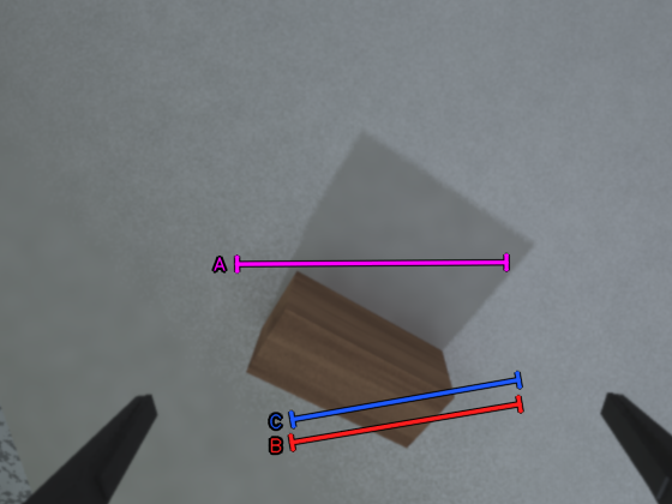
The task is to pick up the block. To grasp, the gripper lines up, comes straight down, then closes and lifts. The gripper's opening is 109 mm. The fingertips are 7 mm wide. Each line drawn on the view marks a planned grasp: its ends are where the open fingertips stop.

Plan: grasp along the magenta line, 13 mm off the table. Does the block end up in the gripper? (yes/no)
no
